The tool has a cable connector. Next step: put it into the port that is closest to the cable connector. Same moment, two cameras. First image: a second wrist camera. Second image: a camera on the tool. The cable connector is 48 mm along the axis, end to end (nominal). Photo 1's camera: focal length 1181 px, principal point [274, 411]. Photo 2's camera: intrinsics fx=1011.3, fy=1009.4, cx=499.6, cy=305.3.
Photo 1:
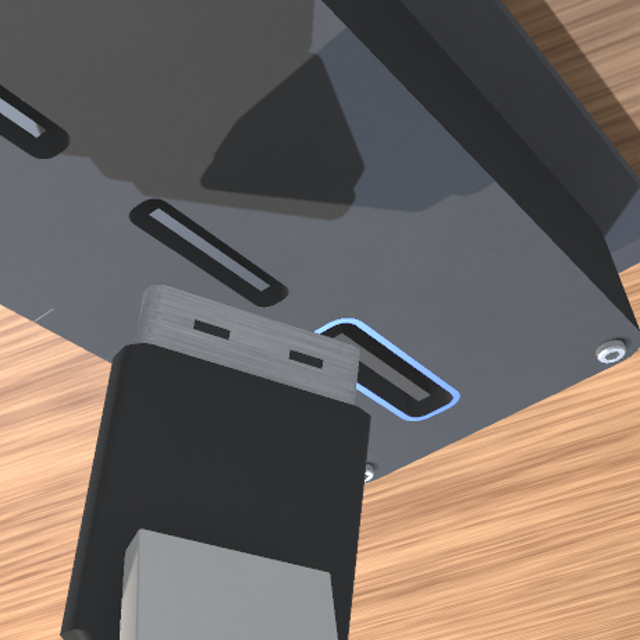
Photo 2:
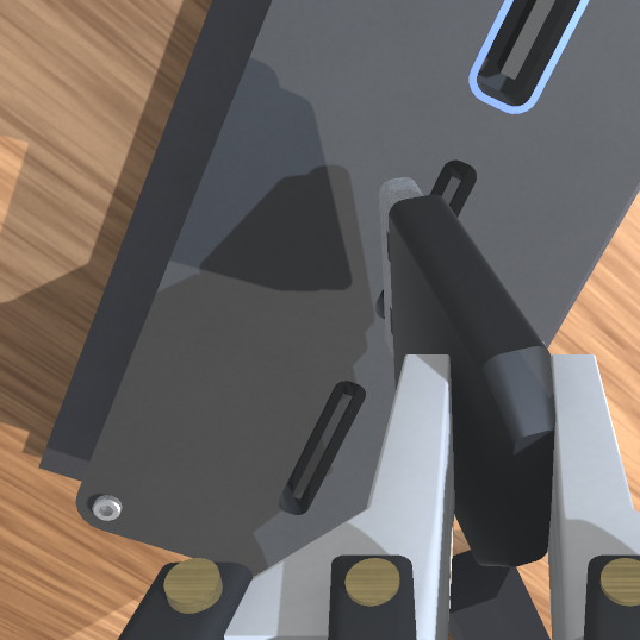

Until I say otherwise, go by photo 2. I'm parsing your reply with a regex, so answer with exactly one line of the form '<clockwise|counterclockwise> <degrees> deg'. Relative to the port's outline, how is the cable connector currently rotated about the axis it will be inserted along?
counterclockwise 27.2 deg
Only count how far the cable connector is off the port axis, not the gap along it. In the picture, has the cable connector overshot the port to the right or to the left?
It has overshot to the left.
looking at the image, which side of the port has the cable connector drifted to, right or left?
left
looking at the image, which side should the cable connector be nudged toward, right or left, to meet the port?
right
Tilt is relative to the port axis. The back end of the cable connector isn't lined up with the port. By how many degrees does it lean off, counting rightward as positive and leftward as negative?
+16.5°
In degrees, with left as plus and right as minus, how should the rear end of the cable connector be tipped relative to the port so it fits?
+16.5°
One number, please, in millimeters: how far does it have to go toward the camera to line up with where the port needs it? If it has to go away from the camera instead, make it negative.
-2.3 mm
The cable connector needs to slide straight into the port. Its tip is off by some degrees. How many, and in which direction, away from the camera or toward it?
9.7 degrees, toward the camera.
